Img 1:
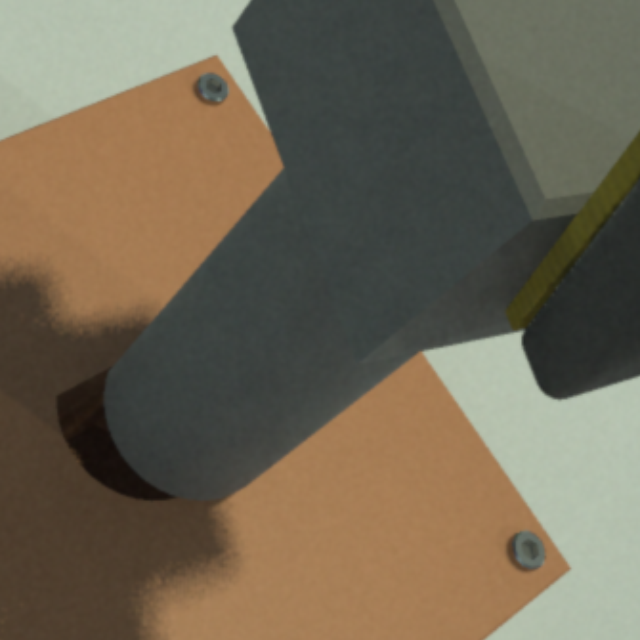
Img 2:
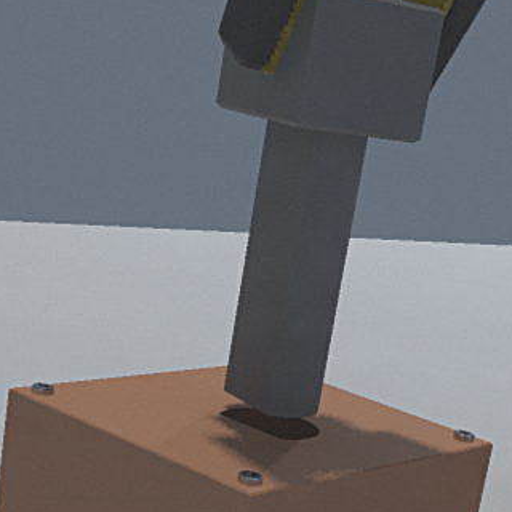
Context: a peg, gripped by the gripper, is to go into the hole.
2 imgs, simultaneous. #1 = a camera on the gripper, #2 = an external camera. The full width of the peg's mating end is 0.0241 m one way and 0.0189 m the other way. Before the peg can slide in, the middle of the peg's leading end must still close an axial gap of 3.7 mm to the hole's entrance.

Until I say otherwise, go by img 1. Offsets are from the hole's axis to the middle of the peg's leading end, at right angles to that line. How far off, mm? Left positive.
-5.2 mm

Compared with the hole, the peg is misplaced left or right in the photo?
Right

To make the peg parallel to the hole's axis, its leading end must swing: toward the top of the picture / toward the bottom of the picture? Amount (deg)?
Down, 0.4°

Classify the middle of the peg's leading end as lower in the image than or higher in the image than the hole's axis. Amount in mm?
Lower, 0.6 mm

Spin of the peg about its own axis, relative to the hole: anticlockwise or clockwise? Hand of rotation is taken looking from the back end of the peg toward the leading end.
Clockwise

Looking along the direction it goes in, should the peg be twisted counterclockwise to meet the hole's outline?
Yes.
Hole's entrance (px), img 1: x=145, y=408
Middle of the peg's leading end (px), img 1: x=192, y=407
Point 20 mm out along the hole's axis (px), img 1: x=199, y=350
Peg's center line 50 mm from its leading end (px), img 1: x=364, y=242
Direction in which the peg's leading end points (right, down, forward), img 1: [-0.36, 0.52, 0.77]
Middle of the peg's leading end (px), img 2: x=268, y=402
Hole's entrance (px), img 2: x=268, y=423
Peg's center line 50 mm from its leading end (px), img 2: x=304, y=194
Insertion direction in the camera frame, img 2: [-0.16, 0.94, 0.29]
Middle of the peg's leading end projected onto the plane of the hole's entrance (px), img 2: x=266, y=417
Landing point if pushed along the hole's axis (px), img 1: x=182, y=417

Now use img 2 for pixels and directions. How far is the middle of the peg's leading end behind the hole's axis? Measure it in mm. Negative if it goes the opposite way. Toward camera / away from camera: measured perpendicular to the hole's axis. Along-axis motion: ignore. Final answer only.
5.1

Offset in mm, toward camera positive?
-5.1 mm
